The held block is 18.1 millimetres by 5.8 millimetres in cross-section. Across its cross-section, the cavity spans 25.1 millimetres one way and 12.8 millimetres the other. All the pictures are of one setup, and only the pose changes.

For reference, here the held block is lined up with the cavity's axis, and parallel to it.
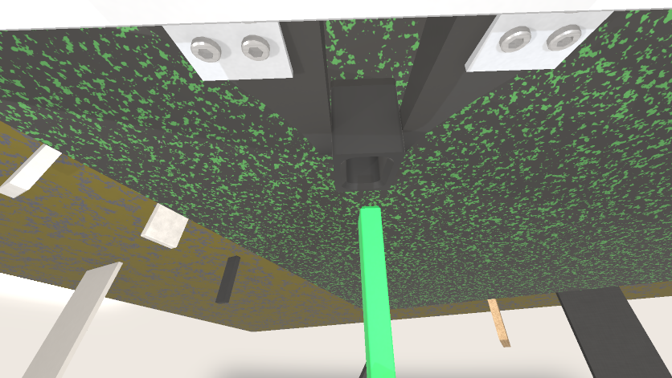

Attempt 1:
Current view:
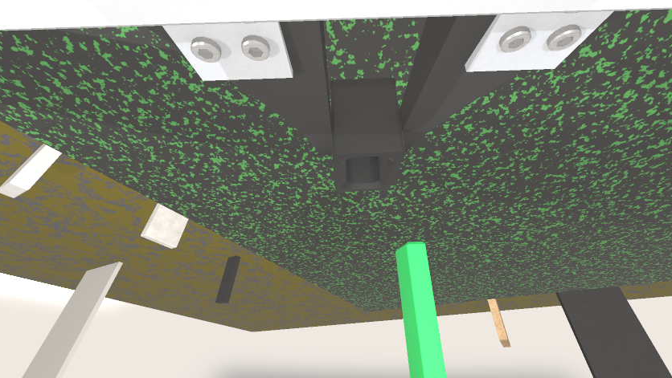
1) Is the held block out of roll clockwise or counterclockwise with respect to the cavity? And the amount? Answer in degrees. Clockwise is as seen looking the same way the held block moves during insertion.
clockwise, 1°
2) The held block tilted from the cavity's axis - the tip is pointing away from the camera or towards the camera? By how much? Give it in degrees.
0°
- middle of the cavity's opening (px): (365, 175)
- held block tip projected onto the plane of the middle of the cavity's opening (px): (400, 181)
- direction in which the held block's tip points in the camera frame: [-0.05, -0.92, 0.38]

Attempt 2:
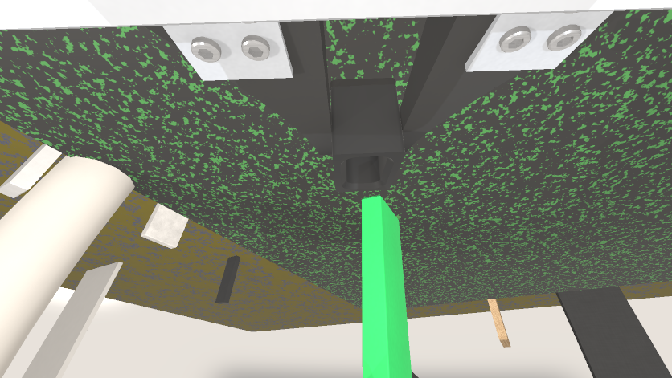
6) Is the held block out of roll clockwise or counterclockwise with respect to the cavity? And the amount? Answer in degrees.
counterclockwise, 25°
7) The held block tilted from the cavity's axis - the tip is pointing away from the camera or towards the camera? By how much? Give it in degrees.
away, 11°
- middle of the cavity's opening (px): (365, 175)
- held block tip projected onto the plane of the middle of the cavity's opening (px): (377, 169)
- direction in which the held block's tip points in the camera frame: [0.03, -0.84, 0.54]

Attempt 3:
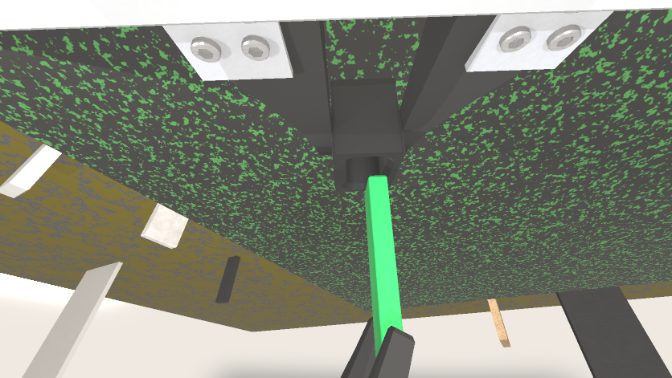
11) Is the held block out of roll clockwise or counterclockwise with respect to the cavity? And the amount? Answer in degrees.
clockwise, 1°
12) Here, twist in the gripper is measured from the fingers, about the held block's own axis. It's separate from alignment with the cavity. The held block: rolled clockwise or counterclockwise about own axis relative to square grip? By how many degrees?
counterclockwise, 7°
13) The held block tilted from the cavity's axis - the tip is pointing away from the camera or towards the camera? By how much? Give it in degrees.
0°
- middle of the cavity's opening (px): (365, 175)
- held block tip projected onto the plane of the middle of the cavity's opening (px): (373, 177)
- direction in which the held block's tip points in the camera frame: [-0.04, -0.93, 0.37]

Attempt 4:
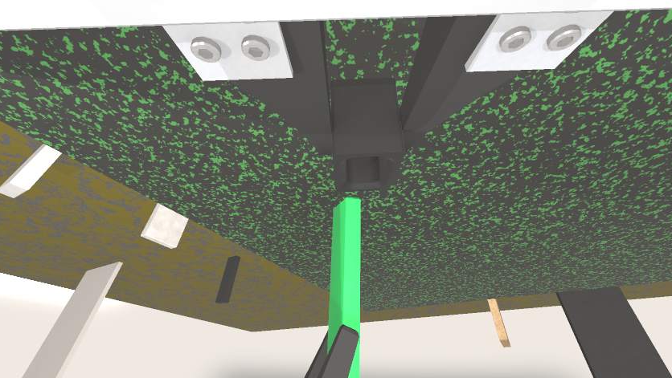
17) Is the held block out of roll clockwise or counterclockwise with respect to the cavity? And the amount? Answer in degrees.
clockwise, 18°
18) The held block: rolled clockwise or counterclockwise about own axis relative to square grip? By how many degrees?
clockwise, 10°
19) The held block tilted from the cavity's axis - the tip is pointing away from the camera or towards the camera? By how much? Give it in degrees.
towards, 1°
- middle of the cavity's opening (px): (365, 175)
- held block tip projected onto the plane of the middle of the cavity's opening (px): (345, 193)
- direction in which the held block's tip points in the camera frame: [0.03, -0.93, 0.36]

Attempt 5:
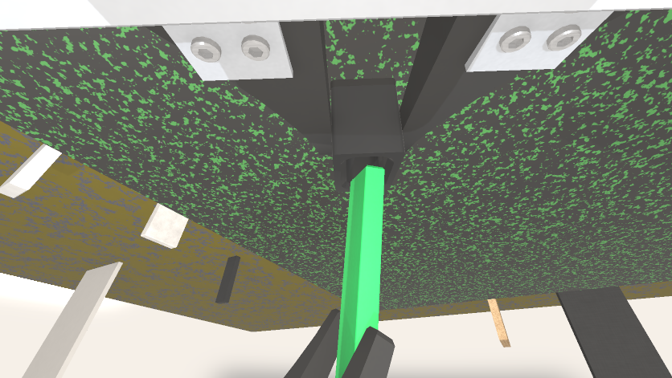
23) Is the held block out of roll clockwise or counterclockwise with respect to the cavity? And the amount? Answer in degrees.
clockwise, 14°
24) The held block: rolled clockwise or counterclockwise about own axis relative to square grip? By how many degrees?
counterclockwise, 10°
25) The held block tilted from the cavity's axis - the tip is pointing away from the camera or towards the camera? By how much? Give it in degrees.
towards, 4°
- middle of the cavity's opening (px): (365, 175)
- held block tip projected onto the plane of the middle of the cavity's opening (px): (366, 170)
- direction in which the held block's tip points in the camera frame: [0.08, -0.95, 0.30]

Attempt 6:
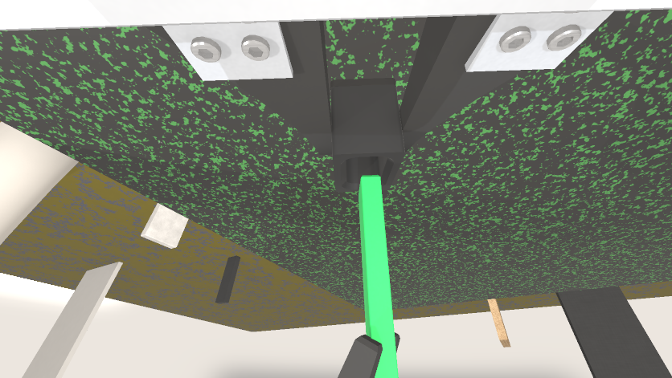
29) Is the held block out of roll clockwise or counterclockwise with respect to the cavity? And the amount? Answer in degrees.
0°
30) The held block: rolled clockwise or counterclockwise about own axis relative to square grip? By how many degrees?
clockwise, 20°
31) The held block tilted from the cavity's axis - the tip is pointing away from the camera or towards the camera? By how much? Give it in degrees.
0°
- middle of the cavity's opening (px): (365, 175)
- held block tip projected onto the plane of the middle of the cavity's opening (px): (367, 173)
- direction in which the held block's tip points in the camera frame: [-0.03, -0.93, 0.37]

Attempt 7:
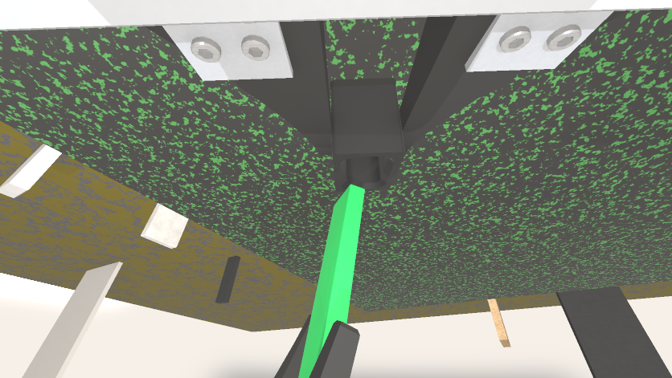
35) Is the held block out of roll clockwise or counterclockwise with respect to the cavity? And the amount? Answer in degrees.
clockwise, 21°
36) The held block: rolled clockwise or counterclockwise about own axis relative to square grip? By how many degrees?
counterclockwise, 1°
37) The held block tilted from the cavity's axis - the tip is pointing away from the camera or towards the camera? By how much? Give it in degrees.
away, 16°
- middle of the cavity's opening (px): (365, 175)
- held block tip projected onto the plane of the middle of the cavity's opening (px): (348, 190)
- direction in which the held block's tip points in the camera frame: [0.16, -0.79, 0.59]
